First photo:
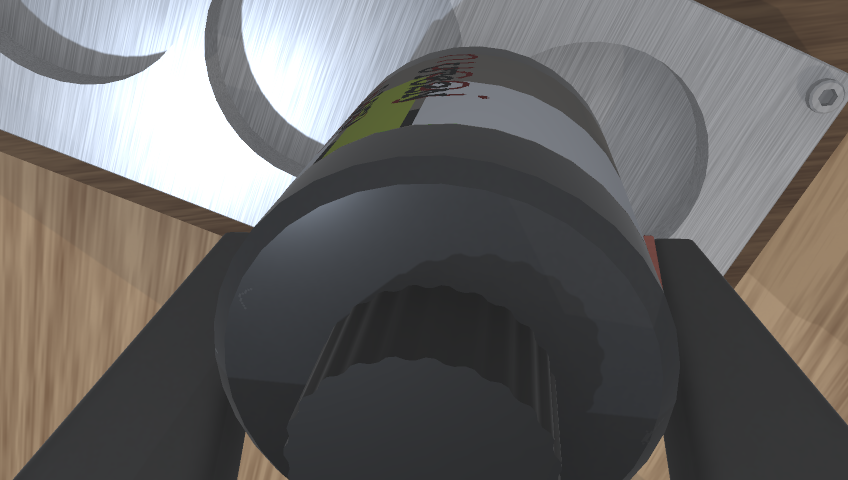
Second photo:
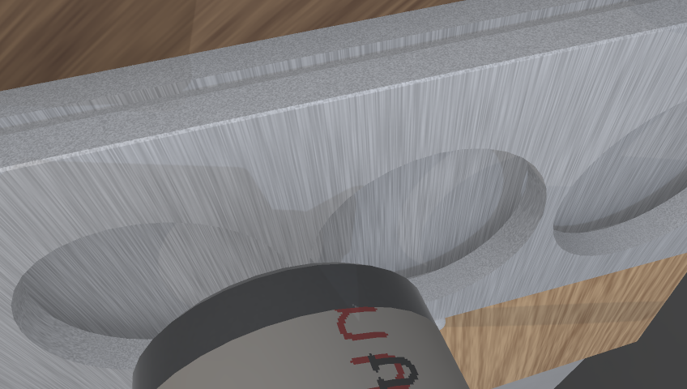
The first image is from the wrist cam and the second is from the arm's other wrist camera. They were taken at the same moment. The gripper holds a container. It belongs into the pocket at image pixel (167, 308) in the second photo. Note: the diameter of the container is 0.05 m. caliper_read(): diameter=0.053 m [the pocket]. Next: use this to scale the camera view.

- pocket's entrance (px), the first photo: (580, 168)
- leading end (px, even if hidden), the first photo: (473, 179)
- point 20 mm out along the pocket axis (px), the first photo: (598, 204)
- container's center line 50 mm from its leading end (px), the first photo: (447, 322)
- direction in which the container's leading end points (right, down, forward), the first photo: [0.13, -0.43, 0.89]
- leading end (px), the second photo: (288, 348)
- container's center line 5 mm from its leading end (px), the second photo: (295, 374)
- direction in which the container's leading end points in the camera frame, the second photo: [-0.31, -0.68, 0.67]
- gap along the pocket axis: 1.78 cm
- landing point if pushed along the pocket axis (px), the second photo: (273, 266)
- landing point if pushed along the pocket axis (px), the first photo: (471, 150)
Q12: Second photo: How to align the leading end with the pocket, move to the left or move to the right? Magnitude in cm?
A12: left, 2.13 cm
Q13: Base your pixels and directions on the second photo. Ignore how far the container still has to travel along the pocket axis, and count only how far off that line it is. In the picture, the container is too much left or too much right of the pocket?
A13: Too much right
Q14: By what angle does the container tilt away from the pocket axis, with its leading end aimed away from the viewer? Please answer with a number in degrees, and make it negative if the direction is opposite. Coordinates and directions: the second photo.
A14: 3
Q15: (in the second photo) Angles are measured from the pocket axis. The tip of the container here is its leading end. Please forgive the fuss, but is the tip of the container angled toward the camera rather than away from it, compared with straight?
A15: No
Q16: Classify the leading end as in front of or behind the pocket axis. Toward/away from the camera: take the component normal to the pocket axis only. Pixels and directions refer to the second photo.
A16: in front
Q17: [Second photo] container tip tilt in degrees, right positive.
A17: -4
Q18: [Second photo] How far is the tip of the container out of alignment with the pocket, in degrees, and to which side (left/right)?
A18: 4 degrees, left
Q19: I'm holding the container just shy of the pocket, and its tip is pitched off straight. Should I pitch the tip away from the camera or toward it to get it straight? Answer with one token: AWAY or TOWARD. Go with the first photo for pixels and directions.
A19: TOWARD
